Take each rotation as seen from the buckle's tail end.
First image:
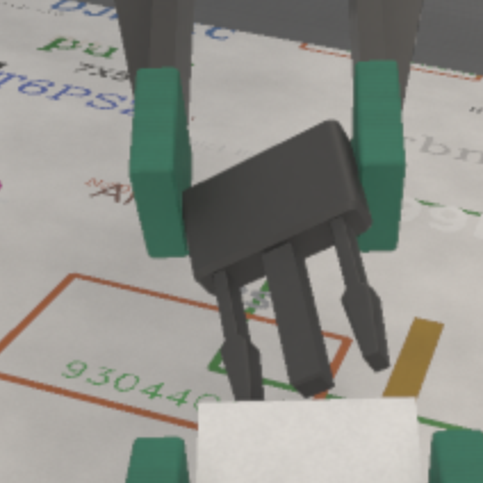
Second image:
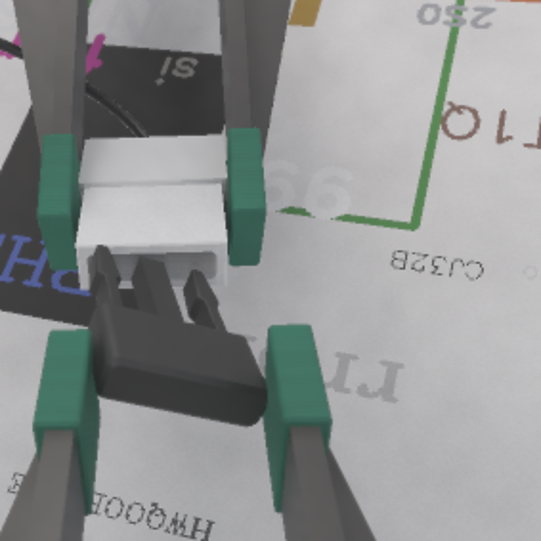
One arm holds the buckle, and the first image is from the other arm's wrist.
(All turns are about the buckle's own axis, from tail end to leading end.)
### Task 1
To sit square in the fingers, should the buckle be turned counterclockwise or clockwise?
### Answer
Counterclockwise
